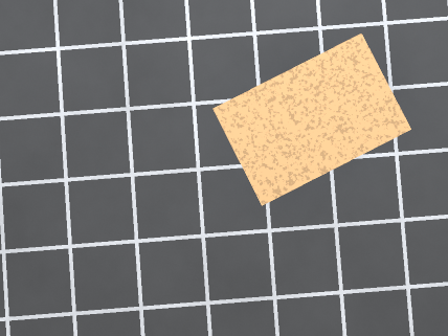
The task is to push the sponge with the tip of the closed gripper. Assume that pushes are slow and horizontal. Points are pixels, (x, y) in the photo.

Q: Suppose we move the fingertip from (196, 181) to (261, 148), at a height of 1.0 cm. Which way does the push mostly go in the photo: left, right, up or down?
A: right

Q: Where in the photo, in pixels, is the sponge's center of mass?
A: (311, 121)

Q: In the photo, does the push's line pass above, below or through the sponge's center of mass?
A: Through it

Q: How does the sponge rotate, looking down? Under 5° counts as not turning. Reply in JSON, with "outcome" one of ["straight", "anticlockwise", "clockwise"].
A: {"outcome": "straight"}
